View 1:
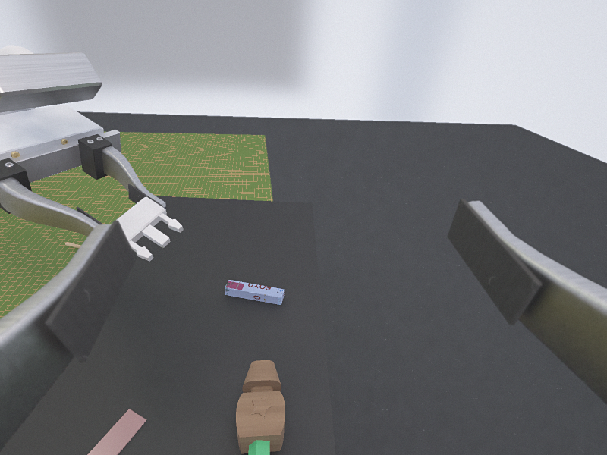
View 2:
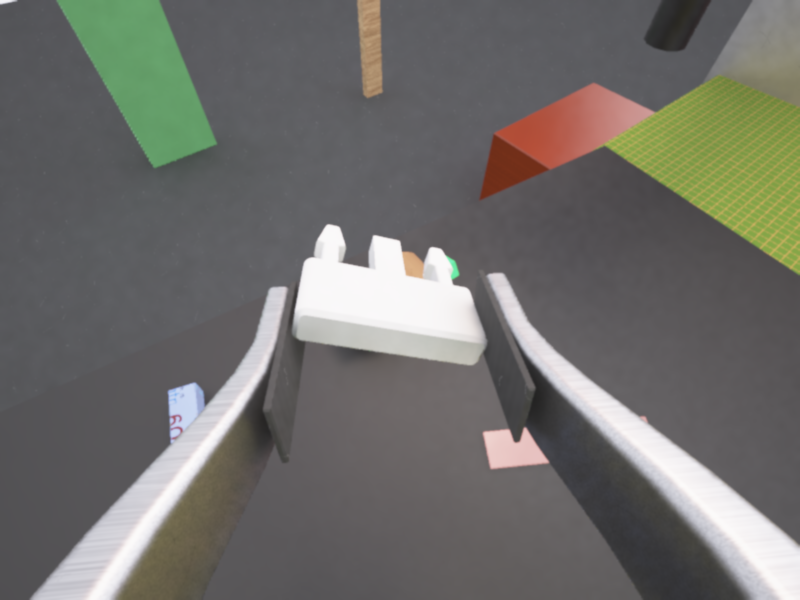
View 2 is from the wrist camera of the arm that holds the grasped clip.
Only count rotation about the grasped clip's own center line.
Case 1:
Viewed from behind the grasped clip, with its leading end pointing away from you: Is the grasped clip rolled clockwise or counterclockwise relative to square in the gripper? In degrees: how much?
Clockwise, 17.5 degrees
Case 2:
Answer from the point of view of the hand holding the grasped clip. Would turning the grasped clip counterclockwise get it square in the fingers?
Yes
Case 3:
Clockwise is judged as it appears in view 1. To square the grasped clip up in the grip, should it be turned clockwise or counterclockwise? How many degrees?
Clockwise, 17.5 degrees
